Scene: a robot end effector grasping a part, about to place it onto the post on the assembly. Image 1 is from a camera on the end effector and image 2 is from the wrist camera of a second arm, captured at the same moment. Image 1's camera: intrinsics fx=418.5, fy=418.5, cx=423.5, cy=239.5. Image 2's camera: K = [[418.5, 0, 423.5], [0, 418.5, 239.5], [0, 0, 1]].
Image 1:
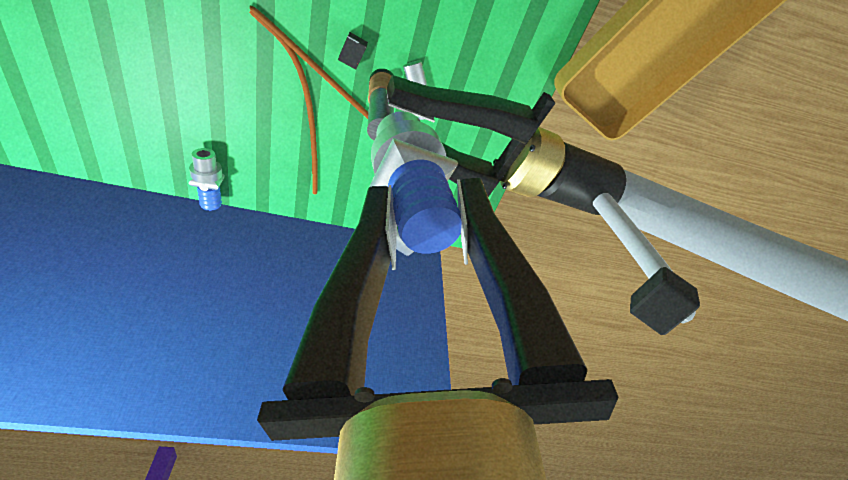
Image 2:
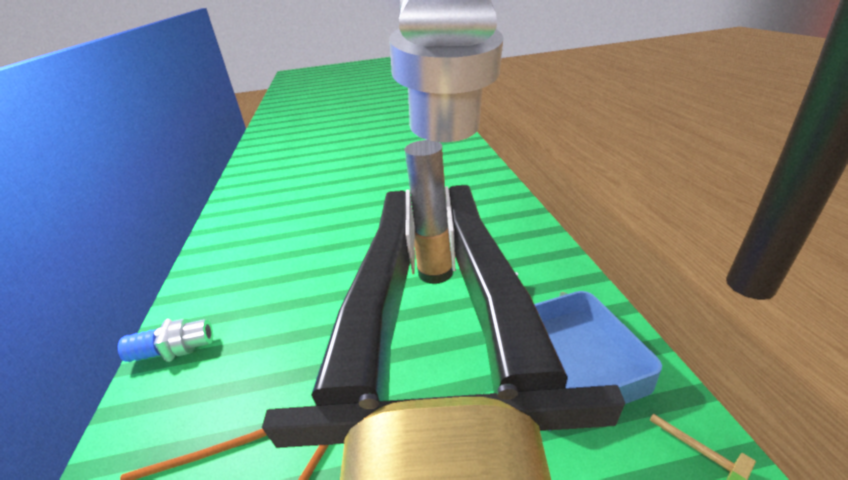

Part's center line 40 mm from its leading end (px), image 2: (446, 8)
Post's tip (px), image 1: (380, 130)
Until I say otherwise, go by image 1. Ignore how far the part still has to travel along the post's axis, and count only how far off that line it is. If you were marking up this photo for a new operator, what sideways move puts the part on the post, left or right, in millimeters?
Left, 11 mm
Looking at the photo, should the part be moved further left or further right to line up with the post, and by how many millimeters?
Further left, 11 mm
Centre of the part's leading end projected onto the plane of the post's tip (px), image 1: (399, 122)
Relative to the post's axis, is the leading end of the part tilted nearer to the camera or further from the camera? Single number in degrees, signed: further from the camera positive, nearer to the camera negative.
1
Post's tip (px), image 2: (423, 147)
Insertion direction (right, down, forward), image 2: [0.09, 0.81, 0.58]
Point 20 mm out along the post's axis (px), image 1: (379, 149)
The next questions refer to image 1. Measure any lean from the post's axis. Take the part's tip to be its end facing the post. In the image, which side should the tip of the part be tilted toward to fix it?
Right
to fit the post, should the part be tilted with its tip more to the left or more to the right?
right
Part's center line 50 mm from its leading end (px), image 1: (417, 186)
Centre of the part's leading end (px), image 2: (444, 124)
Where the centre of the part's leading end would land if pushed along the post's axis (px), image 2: (446, 153)
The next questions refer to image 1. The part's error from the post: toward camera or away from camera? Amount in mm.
Toward camera, 5 mm.
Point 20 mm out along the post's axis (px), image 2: (418, 99)
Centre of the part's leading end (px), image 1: (400, 133)
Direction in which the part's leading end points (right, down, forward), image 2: [0.02, 0.73, 0.69]
